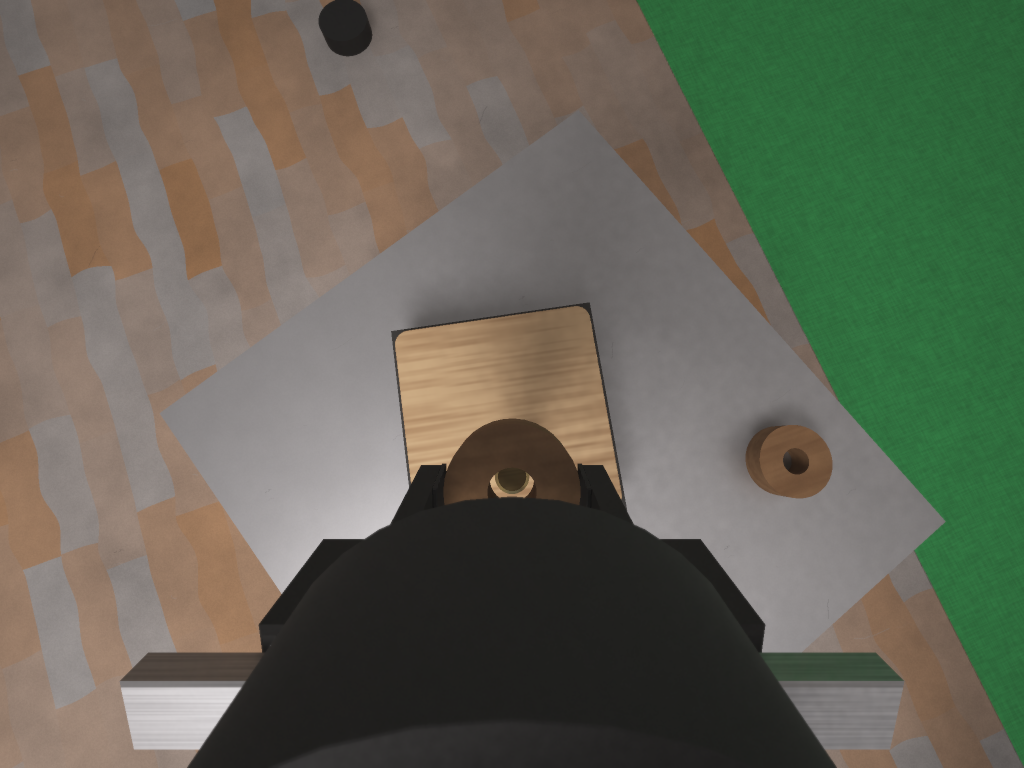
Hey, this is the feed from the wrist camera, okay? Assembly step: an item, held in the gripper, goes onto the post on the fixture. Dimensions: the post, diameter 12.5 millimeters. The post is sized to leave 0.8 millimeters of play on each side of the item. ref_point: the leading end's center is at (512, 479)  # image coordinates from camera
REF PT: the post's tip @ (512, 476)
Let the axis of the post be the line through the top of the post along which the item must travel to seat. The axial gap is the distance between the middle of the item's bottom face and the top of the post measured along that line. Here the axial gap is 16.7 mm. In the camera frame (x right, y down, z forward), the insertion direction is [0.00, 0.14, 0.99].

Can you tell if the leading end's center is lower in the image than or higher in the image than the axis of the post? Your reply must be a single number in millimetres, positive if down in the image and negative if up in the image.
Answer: -0.1

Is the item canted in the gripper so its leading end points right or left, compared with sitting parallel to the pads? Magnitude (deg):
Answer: 0°

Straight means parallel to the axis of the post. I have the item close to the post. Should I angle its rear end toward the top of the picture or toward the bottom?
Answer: Top

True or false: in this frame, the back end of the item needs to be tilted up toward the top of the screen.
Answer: True
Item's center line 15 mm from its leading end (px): (512, 491)
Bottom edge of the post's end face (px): (512, 491)
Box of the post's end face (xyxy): [497, 462, 526, 491]
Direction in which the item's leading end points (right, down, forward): [0.00, -0.02, 1.00]
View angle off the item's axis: 13°
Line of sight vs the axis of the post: 4°
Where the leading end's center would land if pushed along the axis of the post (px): (512, 476)
